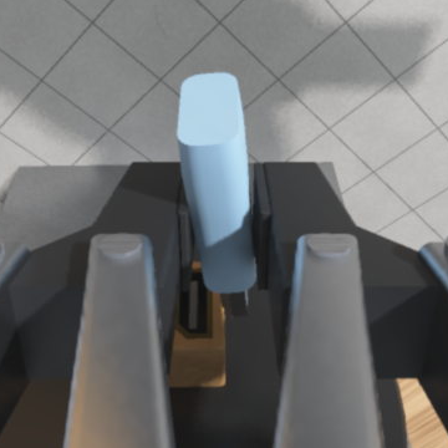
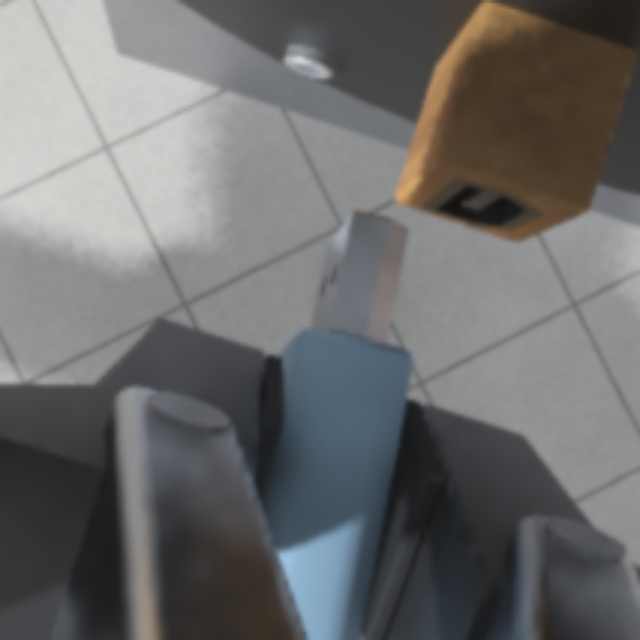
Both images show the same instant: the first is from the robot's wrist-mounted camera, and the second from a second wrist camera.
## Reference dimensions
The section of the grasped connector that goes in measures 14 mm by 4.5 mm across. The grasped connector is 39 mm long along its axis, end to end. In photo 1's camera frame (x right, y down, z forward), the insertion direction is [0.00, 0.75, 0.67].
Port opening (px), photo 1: (193, 301)
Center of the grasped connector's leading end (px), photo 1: (234, 284)
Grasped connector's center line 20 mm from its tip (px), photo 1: (223, 208)
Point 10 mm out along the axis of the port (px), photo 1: (191, 264)
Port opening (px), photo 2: (481, 208)
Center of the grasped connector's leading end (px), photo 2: (368, 233)
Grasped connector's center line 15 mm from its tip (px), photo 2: (329, 427)
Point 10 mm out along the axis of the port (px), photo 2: (443, 332)
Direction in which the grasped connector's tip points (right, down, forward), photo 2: [0.20, -0.97, 0.16]
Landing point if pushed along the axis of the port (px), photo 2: (386, 176)
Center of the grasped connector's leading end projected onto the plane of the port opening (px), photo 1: (234, 300)

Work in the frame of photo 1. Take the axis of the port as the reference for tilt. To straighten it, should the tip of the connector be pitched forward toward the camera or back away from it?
The tip should be pitched forward toward the camera.

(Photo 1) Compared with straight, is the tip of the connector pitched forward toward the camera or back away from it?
The tip is pitched back away from the camera.

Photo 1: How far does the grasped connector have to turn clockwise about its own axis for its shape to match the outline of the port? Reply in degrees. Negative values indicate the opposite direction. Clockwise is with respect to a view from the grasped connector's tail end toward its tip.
-1

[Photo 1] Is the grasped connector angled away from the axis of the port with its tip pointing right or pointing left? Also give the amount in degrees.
6 degrees right

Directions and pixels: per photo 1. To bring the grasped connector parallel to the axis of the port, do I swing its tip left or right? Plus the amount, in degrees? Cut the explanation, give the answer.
6 degrees left

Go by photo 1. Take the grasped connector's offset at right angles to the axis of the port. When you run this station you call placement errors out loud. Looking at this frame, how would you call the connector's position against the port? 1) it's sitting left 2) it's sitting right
2

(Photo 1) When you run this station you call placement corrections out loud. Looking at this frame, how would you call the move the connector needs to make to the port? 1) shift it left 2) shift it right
1

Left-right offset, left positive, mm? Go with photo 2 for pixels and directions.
7.6 mm

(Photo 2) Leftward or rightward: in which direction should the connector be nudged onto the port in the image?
Rightward
